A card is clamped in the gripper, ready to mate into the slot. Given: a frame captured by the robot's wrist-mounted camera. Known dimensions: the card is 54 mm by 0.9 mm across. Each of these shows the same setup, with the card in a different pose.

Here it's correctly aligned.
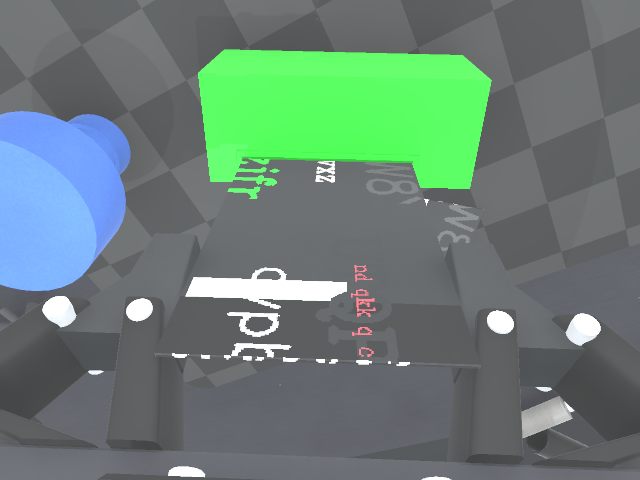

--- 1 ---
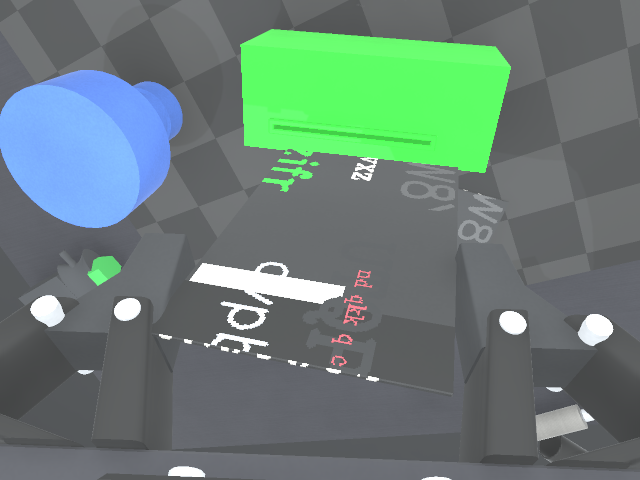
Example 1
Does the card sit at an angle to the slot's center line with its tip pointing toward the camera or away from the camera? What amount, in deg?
toward, 3.3 degrees
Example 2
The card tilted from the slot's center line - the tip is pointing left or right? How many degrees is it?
right, 2.6 degrees

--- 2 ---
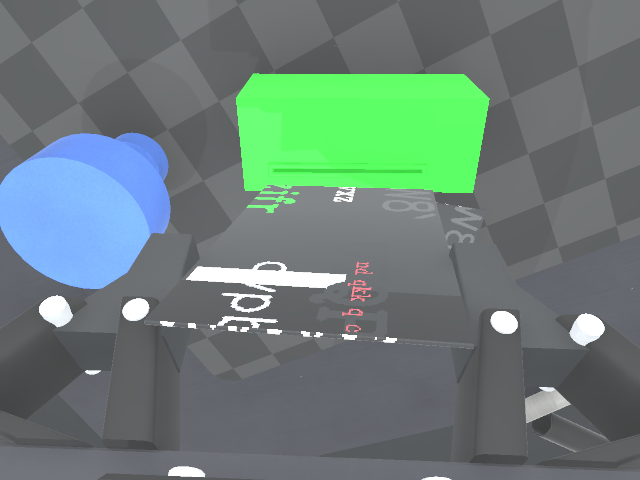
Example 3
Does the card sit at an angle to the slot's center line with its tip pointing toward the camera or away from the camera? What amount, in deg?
away, 9.3 degrees
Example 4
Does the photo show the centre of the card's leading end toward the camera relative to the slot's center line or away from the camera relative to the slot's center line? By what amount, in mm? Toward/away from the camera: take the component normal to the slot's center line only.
toward, 3 mm
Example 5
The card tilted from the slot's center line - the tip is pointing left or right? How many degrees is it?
right, 5.7 degrees

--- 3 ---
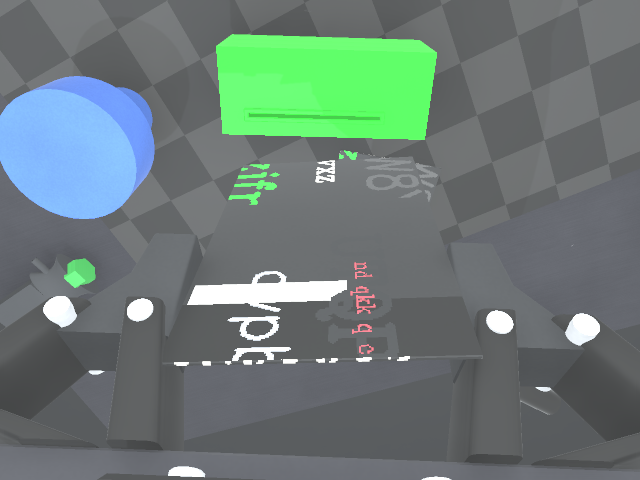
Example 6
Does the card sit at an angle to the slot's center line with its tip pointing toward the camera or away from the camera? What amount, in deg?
toward, 1.8 degrees
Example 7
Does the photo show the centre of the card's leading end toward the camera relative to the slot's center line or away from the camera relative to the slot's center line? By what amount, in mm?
0 mm
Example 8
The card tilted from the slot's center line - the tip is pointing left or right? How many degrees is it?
right, 1.8 degrees

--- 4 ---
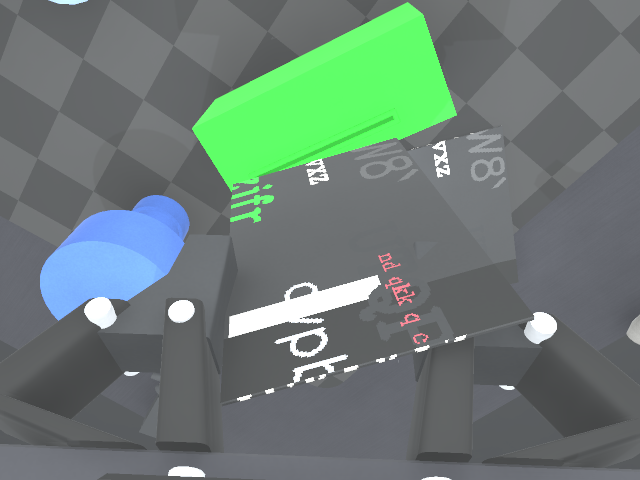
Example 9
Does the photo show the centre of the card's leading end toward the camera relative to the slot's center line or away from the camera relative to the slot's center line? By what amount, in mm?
toward, 3 mm
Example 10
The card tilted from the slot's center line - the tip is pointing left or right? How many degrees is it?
left, 9.4 degrees

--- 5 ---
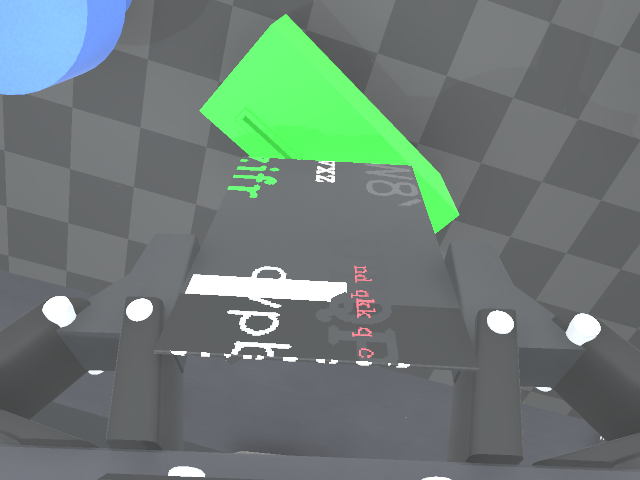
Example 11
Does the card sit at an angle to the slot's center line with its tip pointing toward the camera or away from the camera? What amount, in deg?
toward, 2.1 degrees
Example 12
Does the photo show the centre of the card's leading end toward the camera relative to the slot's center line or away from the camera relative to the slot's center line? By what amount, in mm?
toward, 7 mm
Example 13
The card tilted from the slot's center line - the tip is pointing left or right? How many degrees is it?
left, 0.9 degrees

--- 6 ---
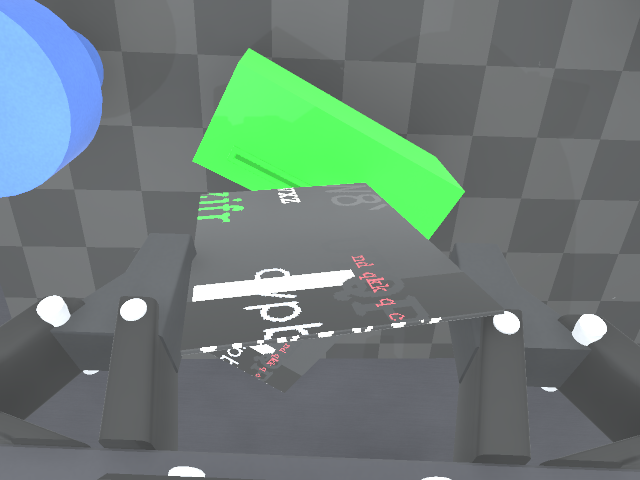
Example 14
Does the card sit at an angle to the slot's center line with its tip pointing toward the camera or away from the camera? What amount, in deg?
away, 6.1 degrees
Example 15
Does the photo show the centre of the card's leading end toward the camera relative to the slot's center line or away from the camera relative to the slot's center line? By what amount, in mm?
toward, 3 mm
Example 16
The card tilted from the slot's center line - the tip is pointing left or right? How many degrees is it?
left, 8.2 degrees

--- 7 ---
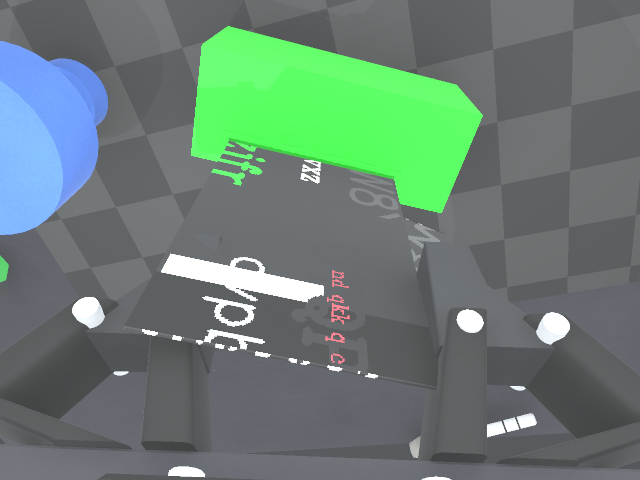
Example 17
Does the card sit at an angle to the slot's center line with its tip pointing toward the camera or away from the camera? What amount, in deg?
0.0 degrees
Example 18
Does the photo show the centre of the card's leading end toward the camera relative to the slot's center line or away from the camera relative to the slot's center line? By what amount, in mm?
0 mm
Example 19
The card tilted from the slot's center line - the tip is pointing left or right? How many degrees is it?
0.0 degrees
